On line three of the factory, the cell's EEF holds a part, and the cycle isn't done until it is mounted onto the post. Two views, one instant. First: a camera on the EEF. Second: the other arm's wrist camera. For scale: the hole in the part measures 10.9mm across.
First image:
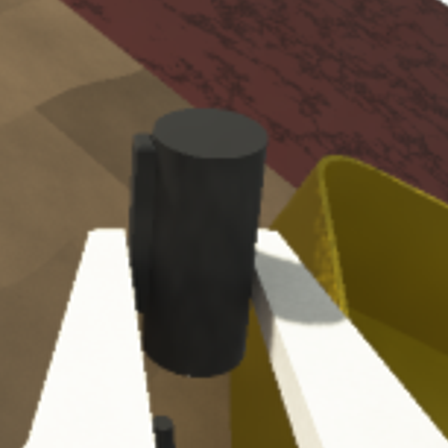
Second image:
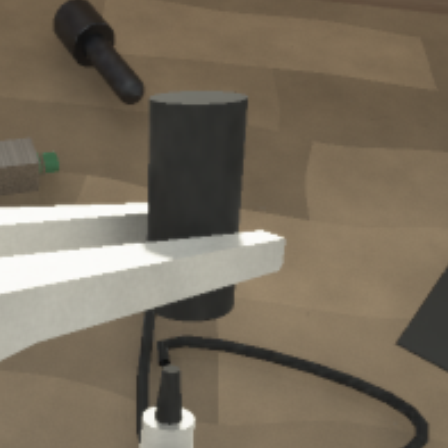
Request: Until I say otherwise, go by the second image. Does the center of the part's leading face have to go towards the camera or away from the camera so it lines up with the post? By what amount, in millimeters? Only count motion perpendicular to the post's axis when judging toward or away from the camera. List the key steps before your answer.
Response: The second image: leading end at [189, 305], post at [171, 368]
The first image: leading end at [192, 344], post at [162, 422]
Let g be the gap along the axis, d the offset away from the second image's camera, and s the offset to the right in the second image
s ≈ 2.3 mm
In the second image it looks 10.5 mm out along the axis: 0.91 g + 0.42 d = 10.5
In the first image it looks 3.6 mm across the axis (right is positive): -0.89 d + 0.46 s = 3.6
Solving: g = 12.9 mm, d = -2.9 mm
So: 2.9 mm away
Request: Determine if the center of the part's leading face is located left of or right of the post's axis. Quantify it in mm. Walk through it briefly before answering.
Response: Leading end at [189, 305], post at [171, 368]
Gap along the axis ≈ 12.9 mm
Pushed straight on, it lands at [184, 376]
Its miss has a component of 13.7 px right
Scale that way ≈ 5.91 px/mm
Offset = 13.7 / 5.91 = 2.3 mm
So: 2.3 mm right
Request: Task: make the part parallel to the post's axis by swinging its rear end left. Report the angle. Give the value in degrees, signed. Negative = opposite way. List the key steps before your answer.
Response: Leading end at [189, 305]
30 mm back along its center line: [197, 113]
If it were straight, that would be at [202, 112]
The difference has a component of 5.1 px left
At about 6.95 px/mm, that's 5.1 / 6.95 = 0.7 mm
Its rear end leans asin(0.7 / 30) = 1° that way, so its leading end points right
So: -1
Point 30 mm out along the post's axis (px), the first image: [171, 235]
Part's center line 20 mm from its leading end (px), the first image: [203, 217]
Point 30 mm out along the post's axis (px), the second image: [181, 196]
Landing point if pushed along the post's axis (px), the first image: [188, 421]
